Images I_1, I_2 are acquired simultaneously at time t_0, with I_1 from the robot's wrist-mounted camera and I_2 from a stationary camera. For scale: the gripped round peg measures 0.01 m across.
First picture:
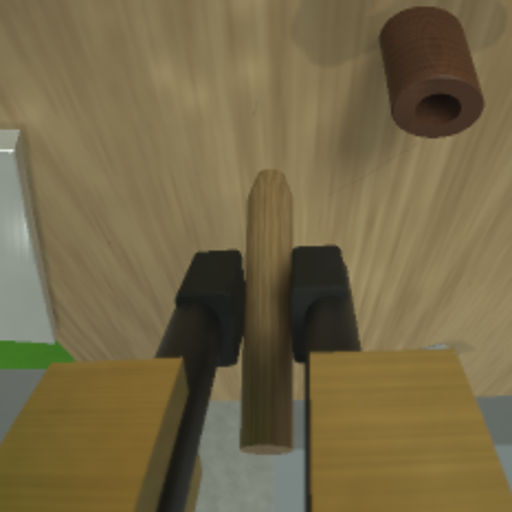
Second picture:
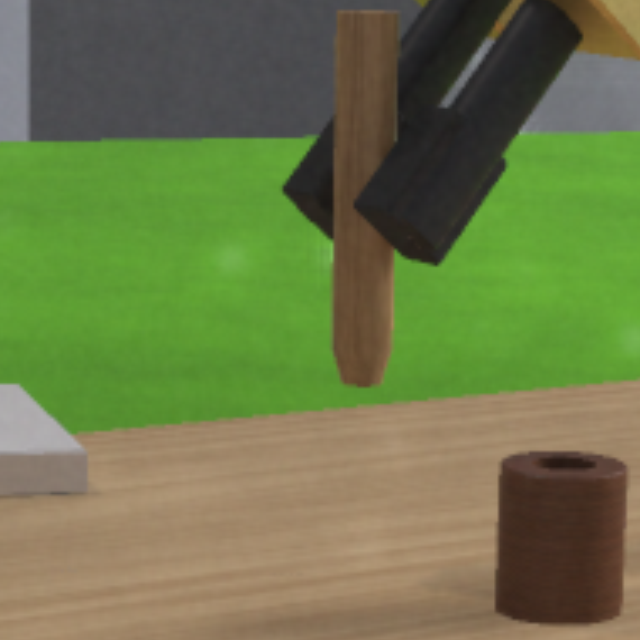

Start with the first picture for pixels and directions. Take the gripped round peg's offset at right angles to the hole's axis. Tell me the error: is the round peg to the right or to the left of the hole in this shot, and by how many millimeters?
To the left, 38.0 millimeters

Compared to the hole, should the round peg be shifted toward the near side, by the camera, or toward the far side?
Toward the near side, 9.3 mm.

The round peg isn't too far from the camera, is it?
Yes, it is.

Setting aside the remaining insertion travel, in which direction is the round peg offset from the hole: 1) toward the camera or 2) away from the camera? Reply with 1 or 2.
2
